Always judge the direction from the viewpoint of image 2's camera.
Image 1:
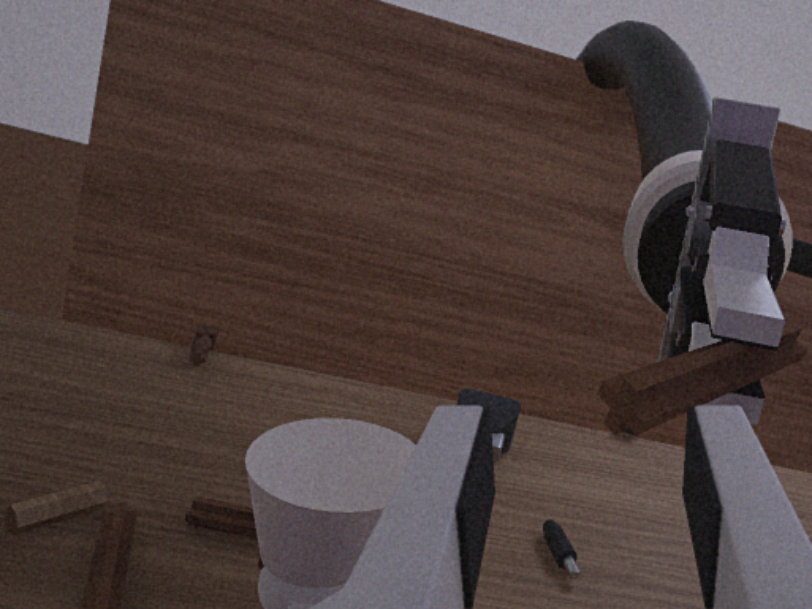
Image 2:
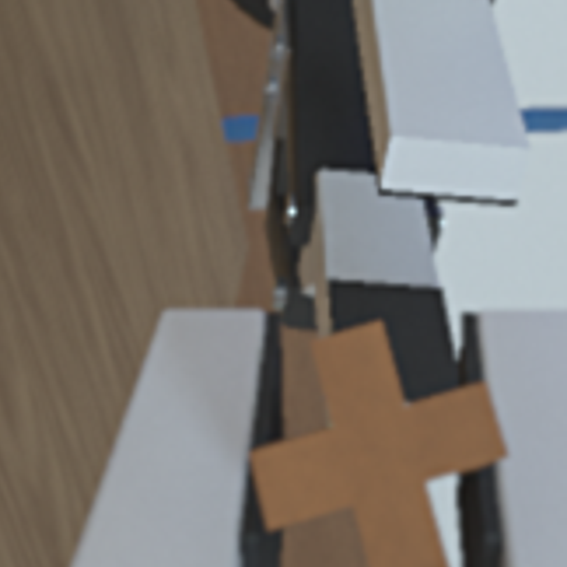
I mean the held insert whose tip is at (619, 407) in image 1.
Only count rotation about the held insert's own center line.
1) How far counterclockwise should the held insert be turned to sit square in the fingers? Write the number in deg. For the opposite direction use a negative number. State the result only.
-16

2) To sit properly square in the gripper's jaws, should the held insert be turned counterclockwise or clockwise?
clockwise
